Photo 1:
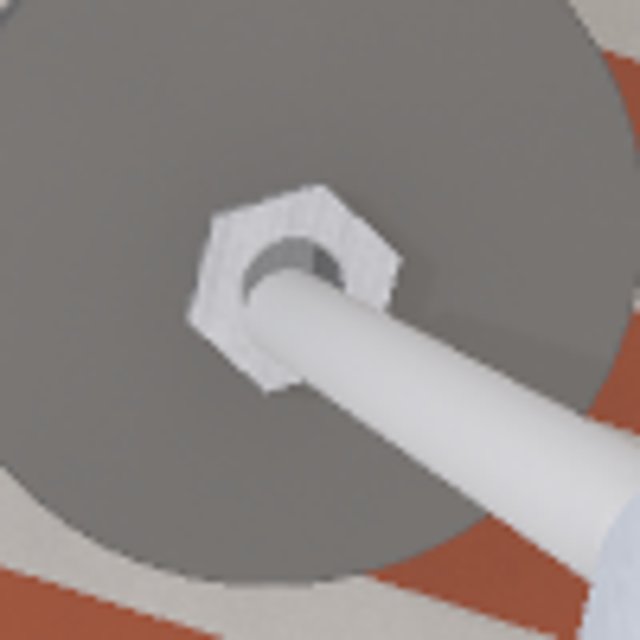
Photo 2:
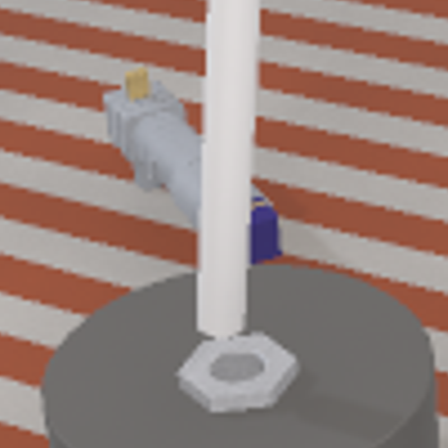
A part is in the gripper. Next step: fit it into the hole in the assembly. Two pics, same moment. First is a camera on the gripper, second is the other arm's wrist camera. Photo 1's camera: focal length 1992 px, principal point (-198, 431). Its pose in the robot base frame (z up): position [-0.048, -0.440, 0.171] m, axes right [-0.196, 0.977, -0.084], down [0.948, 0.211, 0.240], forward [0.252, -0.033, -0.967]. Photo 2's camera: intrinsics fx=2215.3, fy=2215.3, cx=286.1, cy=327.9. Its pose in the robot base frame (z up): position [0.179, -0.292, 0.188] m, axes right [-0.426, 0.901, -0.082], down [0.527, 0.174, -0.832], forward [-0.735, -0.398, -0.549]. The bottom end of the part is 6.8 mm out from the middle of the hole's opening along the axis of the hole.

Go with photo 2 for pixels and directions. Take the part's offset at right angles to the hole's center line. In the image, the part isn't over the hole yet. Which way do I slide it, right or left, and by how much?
Right, 1.5 mm

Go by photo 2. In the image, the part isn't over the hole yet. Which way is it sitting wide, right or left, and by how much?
Left, 1.5 mm

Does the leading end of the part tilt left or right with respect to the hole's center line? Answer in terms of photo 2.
left

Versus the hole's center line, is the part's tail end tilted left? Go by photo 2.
no

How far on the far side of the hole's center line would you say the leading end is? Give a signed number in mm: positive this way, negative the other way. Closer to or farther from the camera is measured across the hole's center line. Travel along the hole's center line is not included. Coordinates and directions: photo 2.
-0.1

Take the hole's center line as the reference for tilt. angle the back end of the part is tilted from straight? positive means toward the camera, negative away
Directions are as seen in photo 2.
+2°

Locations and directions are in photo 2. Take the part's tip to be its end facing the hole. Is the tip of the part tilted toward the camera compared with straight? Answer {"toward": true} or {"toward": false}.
{"toward": false}

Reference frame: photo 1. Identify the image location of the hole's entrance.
(293, 289)

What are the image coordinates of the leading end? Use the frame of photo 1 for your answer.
(288, 313)

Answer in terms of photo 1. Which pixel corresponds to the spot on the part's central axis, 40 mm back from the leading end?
(520, 456)

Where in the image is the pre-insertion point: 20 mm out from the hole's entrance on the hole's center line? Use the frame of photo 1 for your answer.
(343, 344)

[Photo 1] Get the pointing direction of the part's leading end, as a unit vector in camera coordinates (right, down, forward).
[-0.05, -0.23, 0.97]

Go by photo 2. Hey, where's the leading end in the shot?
(220, 323)

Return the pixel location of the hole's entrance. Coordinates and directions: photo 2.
(237, 365)

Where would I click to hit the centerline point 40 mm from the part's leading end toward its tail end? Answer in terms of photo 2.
(232, 46)

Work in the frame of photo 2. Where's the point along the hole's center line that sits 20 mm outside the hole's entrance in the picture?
(221, 234)

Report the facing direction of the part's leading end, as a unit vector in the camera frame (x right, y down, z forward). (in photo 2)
[-0.05, 0.82, 0.57]

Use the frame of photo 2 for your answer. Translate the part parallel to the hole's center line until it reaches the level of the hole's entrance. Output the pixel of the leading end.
(225, 366)

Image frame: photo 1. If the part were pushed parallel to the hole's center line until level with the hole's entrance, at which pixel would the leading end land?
(274, 296)
